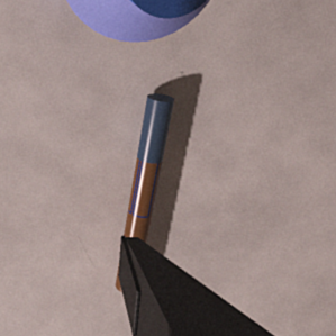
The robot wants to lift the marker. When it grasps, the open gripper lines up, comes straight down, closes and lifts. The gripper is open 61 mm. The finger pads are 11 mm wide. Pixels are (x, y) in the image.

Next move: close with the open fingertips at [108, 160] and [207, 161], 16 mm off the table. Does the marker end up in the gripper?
No
